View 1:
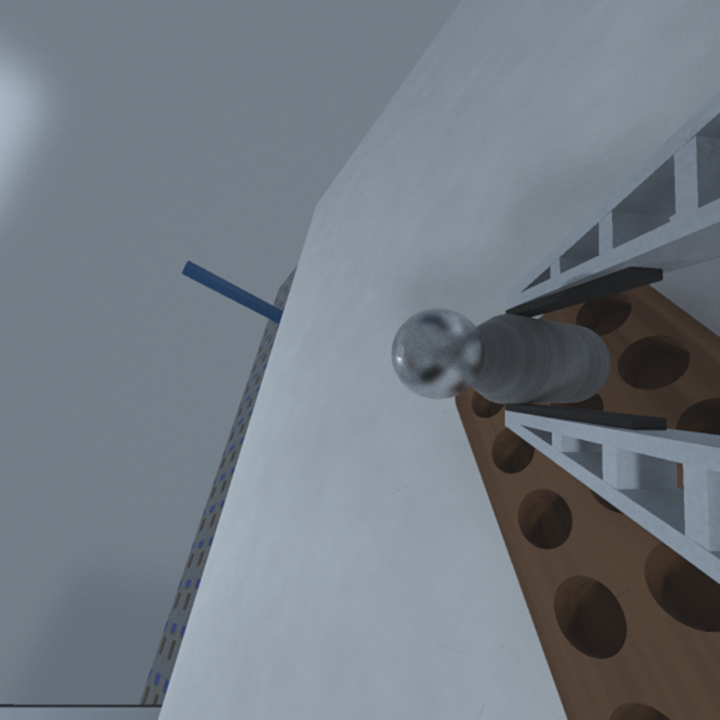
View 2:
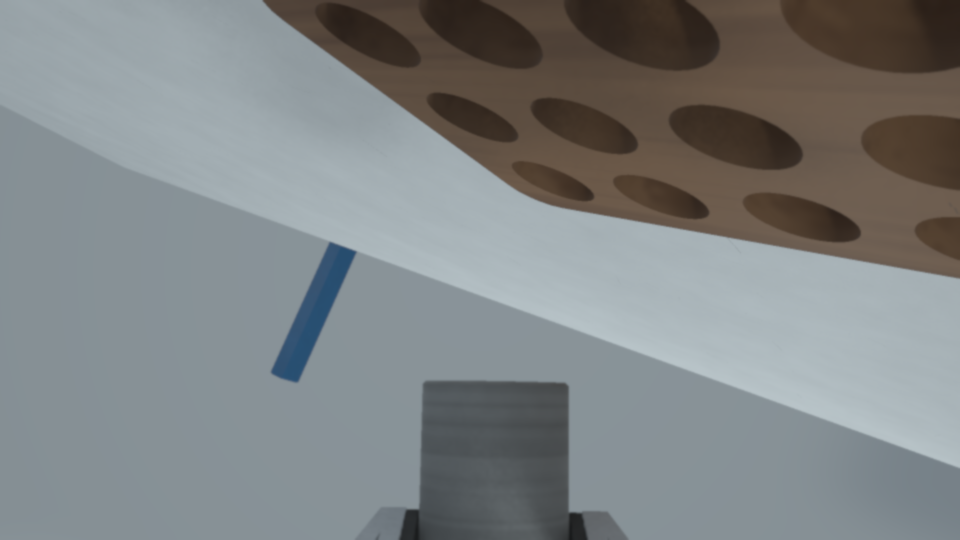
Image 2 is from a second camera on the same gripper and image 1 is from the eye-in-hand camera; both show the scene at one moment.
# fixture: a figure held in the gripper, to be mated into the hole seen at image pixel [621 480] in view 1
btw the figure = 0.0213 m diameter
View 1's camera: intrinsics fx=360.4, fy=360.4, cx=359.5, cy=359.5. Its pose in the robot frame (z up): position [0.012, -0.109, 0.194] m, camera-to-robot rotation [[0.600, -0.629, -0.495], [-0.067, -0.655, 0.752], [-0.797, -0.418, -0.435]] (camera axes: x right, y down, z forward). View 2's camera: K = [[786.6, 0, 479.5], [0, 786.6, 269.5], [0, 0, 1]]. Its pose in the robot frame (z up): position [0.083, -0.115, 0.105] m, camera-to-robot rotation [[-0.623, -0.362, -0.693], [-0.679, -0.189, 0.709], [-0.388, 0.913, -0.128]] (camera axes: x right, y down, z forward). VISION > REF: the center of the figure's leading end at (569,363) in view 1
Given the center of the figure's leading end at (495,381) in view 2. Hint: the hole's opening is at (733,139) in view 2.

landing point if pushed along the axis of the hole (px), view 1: (650,425)
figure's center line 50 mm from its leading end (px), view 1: (429,353)
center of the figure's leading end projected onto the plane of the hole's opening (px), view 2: (620,79)
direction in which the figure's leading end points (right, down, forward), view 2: [0.02, -0.99, 0.15]
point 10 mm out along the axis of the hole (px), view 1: (606,471)
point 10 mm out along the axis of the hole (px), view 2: (711,195)
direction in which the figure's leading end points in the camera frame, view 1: [0.87, 0.05, 0.50]

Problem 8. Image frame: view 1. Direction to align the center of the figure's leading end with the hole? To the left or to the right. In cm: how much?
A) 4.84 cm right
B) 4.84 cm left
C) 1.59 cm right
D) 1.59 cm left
D

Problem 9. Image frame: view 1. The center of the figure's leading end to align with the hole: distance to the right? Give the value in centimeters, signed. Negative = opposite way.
-1.59

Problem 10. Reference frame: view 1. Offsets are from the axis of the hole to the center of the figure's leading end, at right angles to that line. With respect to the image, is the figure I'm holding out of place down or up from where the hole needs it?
up

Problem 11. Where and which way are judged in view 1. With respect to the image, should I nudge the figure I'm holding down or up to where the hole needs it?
down

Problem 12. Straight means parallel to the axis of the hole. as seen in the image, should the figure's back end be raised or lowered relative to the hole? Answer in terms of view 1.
it should be raised.

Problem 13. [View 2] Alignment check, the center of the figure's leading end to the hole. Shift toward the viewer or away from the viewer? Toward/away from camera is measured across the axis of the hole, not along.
away

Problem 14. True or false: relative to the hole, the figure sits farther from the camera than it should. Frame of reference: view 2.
False
